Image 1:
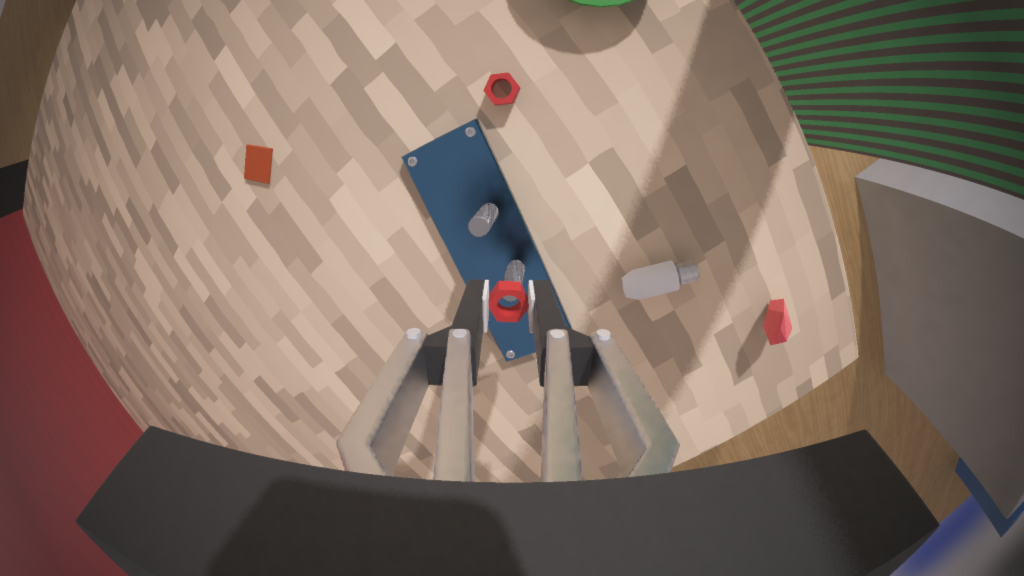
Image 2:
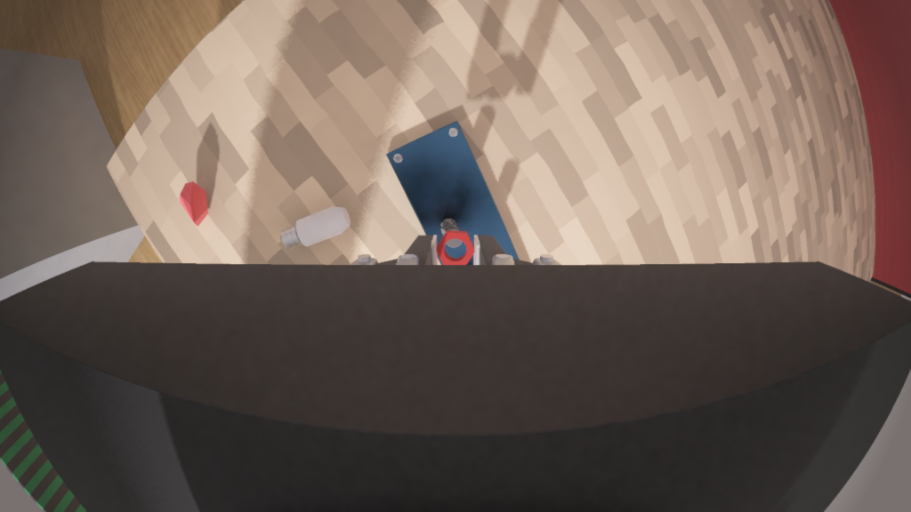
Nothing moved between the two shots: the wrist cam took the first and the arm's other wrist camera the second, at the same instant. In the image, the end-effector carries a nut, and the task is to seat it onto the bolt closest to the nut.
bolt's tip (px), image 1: (510, 292)
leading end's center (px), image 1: (508, 296)
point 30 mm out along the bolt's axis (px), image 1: (503, 321)
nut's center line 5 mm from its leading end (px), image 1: (508, 302)
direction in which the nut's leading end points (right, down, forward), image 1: [-0.05, -0.47, 0.88]
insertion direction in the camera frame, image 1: [0.09, -0.39, 0.92]
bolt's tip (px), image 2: (453, 238)
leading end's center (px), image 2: (455, 247)
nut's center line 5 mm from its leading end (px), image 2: (455, 248)
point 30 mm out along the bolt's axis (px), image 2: (460, 254)
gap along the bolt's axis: 9.7 mm
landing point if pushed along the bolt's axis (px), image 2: (454, 242)
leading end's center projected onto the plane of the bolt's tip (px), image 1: (510, 288)
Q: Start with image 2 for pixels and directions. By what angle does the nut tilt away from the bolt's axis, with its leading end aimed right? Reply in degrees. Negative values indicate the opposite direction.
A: 8.0
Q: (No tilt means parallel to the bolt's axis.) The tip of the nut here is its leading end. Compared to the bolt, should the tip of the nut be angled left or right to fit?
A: Left.
